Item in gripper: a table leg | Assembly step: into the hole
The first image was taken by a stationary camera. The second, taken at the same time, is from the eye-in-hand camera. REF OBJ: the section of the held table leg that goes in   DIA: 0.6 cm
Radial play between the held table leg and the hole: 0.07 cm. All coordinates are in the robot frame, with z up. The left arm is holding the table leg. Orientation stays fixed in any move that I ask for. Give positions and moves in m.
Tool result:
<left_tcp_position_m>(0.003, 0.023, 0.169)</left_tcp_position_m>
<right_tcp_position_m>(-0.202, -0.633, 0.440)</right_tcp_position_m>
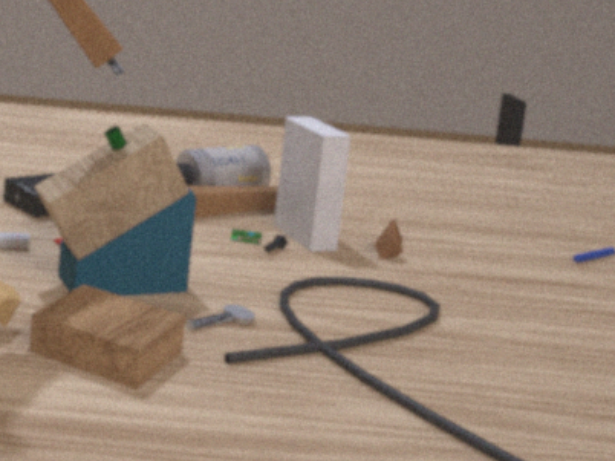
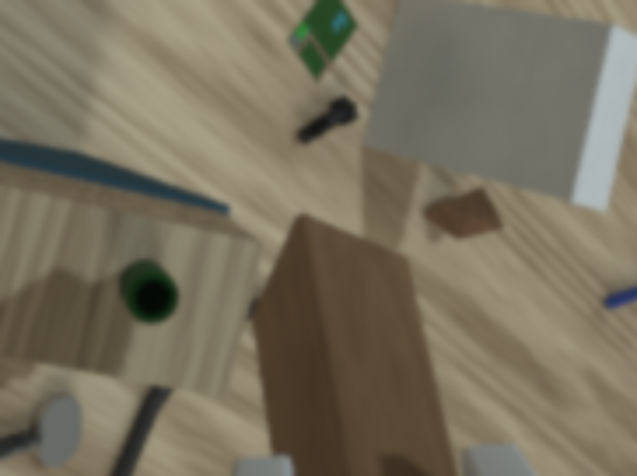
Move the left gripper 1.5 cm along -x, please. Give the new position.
(-0.012, 0.023, 0.169)
